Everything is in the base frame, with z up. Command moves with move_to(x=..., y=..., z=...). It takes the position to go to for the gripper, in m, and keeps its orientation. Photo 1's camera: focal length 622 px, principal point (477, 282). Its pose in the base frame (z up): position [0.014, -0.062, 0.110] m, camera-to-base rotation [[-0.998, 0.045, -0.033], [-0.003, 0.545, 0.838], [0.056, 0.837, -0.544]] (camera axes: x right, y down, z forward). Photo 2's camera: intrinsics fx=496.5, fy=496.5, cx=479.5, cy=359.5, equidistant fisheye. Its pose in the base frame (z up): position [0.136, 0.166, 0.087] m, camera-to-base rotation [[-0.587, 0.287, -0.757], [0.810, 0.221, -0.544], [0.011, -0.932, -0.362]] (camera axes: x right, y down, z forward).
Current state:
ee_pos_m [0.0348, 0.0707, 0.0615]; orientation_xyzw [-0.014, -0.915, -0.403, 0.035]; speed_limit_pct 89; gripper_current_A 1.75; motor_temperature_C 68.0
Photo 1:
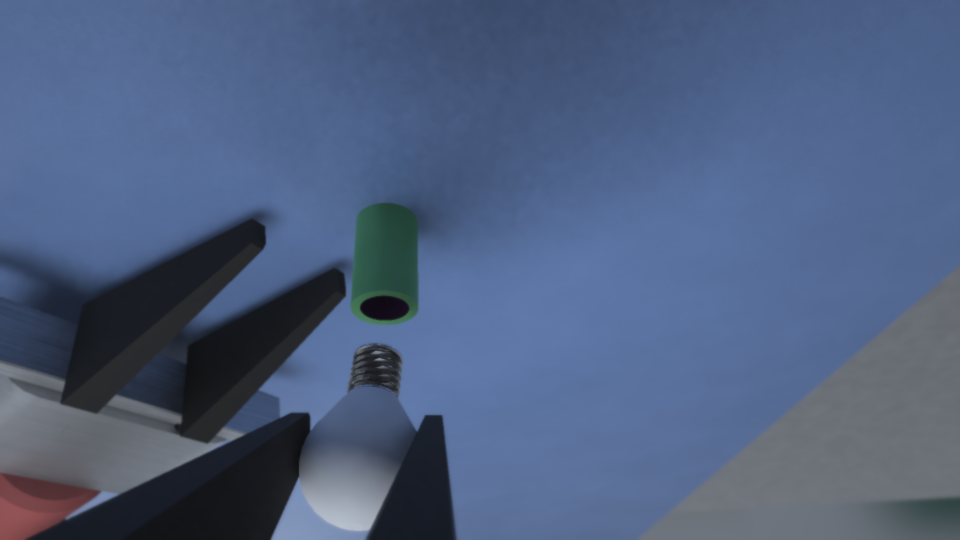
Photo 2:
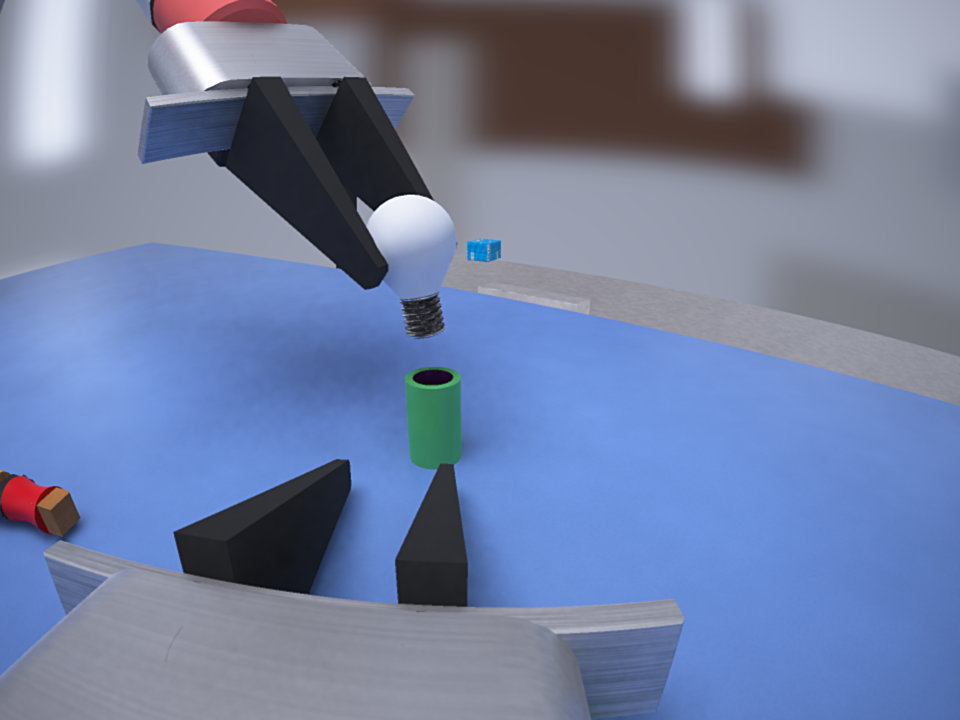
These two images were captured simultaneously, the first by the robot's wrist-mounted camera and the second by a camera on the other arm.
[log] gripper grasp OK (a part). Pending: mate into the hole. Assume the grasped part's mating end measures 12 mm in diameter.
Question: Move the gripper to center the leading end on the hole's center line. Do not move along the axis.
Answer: move_to(x=0.0339, y=0.0723, z=0.0615)
